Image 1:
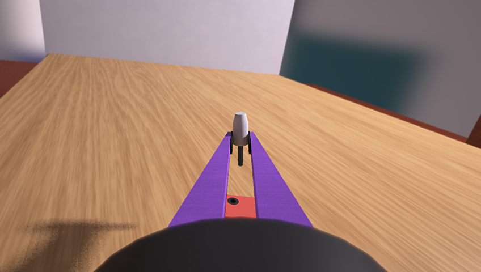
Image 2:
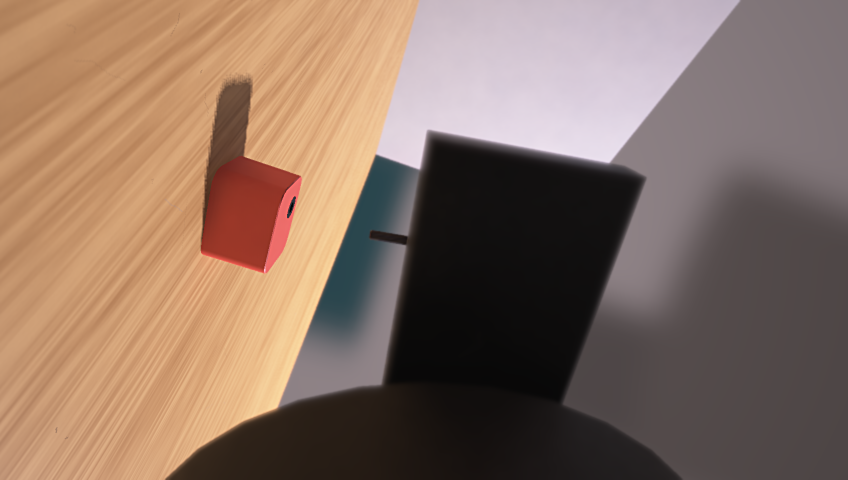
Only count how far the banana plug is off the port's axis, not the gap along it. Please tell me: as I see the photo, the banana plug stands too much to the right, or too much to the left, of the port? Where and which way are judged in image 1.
Too much to the right
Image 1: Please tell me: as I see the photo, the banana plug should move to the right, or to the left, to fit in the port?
To the left
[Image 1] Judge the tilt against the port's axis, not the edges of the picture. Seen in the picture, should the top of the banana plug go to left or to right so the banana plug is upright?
right
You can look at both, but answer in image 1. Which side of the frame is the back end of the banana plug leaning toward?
Left
